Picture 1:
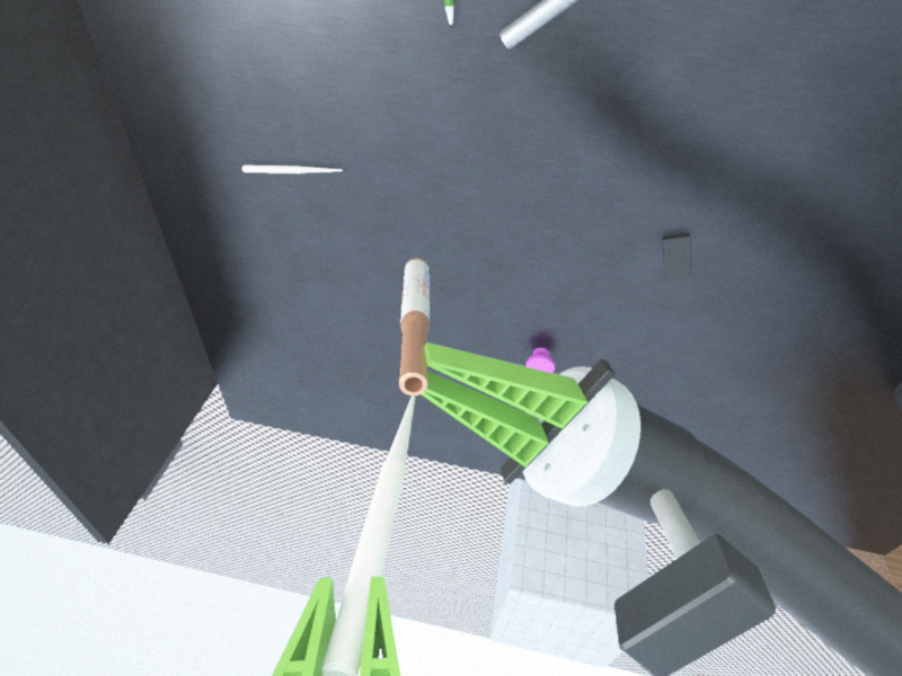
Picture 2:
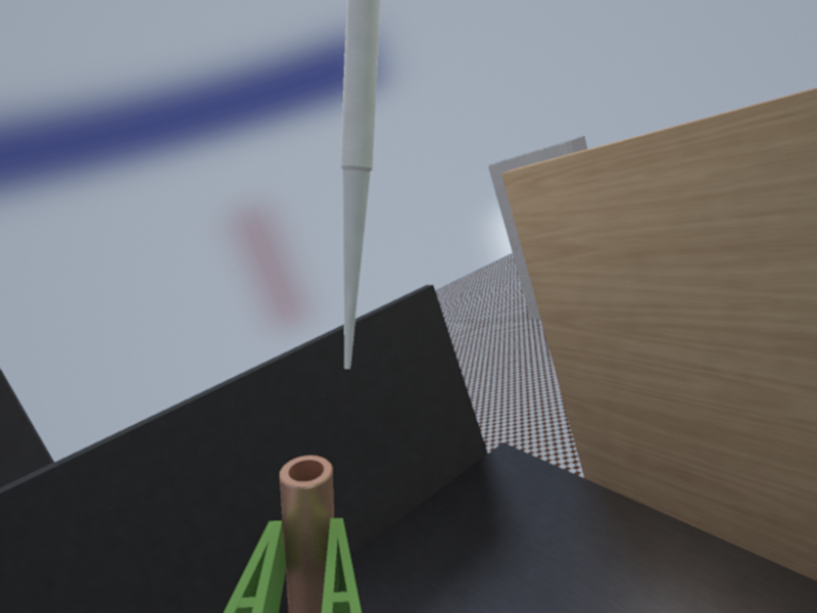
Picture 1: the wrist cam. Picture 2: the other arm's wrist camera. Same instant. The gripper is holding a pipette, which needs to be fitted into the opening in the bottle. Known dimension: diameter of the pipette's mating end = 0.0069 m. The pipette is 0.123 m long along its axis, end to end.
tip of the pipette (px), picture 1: [413, 396]
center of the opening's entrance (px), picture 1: [413, 384]
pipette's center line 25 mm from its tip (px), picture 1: [405, 428]
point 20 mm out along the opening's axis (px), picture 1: [412, 410]
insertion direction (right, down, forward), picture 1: [-0.05, -0.49, 0.87]
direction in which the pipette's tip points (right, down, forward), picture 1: [0.06, -0.36, 0.93]
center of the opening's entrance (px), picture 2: [306, 470]
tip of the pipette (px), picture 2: [347, 368]
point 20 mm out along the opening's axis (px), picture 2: [302, 401]
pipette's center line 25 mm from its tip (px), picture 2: [351, 271]
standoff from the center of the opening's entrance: 26 mm
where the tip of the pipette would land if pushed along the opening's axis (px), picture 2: [349, 455]
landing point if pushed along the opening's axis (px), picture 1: [414, 363]
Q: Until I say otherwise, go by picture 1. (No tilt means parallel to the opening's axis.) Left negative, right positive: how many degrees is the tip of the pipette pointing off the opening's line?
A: 7°
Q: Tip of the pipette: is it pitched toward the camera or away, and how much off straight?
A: Away, 7°
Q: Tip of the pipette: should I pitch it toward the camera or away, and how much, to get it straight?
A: Toward, 7°
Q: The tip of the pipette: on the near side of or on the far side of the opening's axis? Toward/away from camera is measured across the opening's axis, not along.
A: near side
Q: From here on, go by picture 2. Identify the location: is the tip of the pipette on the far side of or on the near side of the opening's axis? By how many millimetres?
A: far side, 5 mm
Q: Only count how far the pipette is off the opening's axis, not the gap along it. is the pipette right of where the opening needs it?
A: yes
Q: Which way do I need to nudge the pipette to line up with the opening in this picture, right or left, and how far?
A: Left, 11 mm
